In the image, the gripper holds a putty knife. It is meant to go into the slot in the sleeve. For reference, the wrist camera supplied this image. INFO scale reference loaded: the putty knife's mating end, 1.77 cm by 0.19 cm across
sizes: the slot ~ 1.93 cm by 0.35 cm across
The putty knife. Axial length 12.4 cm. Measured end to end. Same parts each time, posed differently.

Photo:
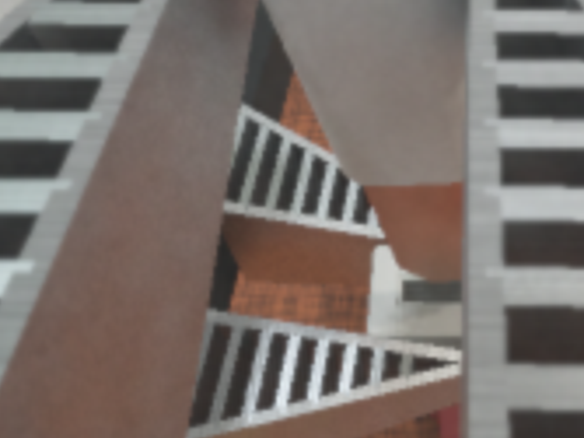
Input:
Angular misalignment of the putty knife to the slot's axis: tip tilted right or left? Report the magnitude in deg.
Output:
right, 7°
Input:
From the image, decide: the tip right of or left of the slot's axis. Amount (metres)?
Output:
0.000 m
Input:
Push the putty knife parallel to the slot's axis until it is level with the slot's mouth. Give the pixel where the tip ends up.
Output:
(459,287)
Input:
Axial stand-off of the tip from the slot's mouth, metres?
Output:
0.005 m

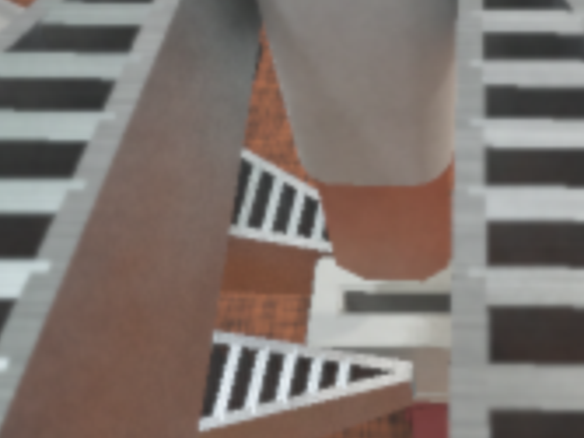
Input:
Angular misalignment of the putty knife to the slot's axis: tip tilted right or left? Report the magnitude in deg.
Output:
0°
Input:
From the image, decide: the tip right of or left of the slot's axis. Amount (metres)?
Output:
0.000 m
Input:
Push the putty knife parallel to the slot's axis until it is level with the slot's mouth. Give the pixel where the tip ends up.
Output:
(397,300)
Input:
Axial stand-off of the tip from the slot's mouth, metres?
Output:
0.011 m

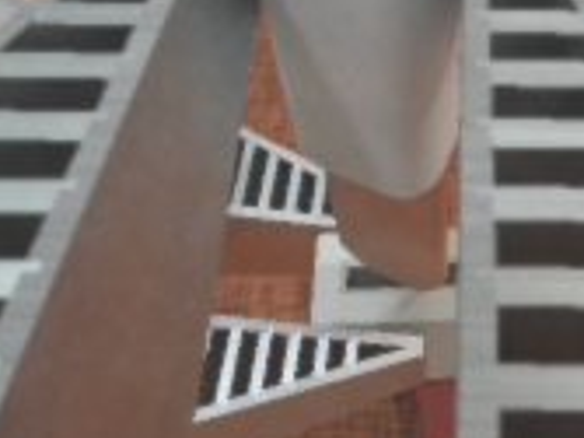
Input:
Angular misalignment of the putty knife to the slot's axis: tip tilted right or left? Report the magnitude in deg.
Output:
left, 1°
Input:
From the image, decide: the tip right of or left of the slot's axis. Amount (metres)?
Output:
left, 0.002 m
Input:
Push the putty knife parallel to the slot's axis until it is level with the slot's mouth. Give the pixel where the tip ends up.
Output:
(394,278)
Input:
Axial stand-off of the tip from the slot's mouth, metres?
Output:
0.000 m

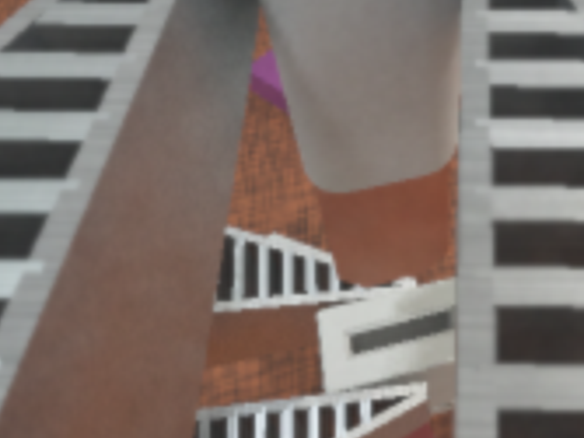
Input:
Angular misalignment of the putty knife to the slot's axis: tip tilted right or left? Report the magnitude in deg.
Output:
0°
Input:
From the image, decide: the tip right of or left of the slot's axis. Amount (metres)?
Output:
0.000 m
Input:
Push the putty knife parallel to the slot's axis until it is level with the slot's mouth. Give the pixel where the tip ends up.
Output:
(400,328)
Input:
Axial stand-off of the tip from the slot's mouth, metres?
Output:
0.027 m

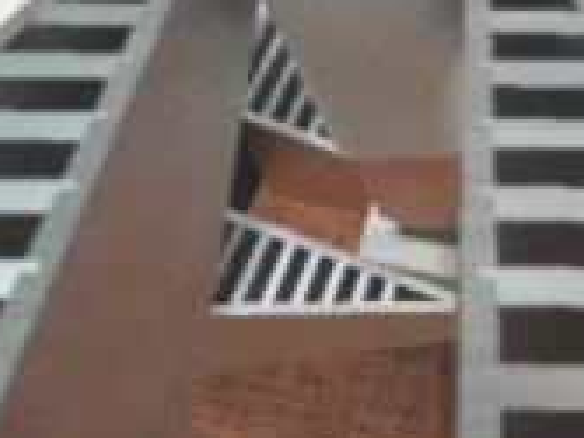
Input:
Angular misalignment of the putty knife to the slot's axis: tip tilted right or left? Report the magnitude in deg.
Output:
right, 4°
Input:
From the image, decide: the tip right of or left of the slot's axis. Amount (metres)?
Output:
left, 0.002 m
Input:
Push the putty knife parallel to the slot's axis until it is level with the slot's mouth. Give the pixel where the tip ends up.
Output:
(437,230)
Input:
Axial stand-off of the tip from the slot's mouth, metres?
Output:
0.002 m
